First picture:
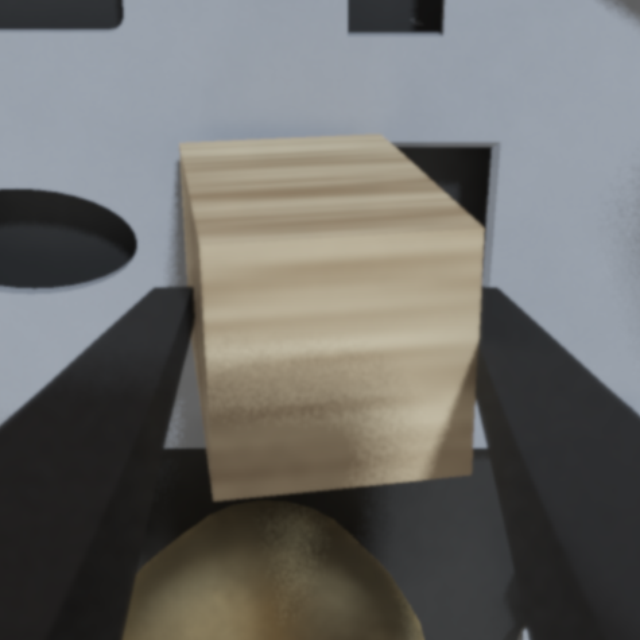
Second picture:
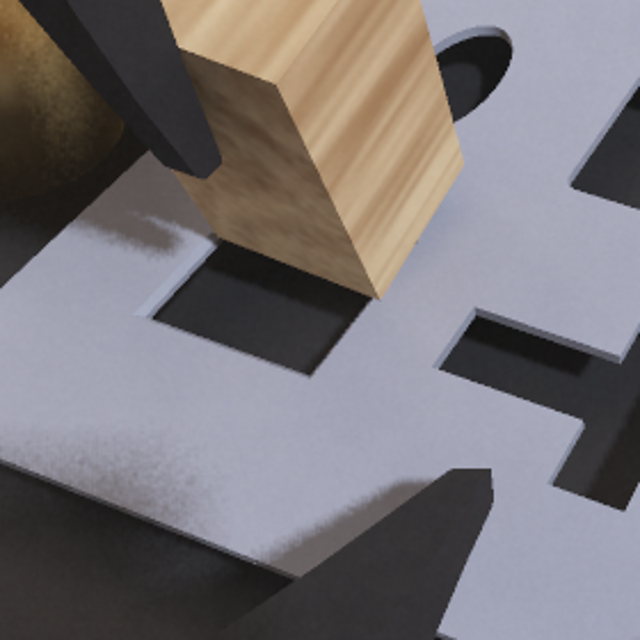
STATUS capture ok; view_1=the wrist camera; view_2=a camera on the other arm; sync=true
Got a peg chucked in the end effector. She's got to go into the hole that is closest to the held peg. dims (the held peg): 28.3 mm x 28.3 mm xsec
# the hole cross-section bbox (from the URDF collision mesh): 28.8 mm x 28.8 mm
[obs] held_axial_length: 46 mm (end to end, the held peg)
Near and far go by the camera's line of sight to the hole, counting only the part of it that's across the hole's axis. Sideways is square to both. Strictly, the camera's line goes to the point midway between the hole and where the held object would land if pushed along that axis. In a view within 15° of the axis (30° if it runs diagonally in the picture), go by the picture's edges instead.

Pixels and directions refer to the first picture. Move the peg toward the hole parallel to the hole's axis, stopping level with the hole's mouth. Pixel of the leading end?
[284, 225]
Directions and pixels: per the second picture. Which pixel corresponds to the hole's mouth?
[280, 276]
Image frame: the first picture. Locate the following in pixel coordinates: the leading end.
[283, 235]
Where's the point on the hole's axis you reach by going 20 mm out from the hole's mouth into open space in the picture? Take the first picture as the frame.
[397, 301]
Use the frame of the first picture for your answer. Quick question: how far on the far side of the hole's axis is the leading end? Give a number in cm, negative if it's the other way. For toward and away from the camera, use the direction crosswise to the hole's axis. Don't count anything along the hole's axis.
-0.32
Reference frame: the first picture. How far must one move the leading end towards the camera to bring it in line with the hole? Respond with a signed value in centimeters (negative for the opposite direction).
-0.32
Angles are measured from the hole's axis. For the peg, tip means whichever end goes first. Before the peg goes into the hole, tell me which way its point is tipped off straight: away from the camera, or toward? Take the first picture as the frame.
Away
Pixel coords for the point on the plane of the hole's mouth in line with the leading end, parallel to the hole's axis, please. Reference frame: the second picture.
[350, 217]
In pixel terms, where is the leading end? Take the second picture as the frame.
[344, 199]
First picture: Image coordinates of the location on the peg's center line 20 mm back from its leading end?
[305, 282]
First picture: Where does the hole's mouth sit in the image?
[389, 242]
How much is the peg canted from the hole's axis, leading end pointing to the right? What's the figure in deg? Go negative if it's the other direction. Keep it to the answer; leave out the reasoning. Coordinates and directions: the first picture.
-10
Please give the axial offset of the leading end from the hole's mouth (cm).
0.38 cm
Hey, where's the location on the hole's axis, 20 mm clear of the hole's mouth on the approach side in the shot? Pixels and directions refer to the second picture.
[234, 175]
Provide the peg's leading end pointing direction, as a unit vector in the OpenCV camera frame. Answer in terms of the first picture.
[-0.17, -0.35, 0.92]
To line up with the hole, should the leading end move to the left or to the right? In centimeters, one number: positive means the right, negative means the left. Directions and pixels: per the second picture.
-1.34
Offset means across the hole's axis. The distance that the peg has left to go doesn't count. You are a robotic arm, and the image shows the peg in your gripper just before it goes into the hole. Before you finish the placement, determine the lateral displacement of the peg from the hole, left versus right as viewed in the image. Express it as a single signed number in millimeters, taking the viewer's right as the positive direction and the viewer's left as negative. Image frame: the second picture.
+13.4 mm
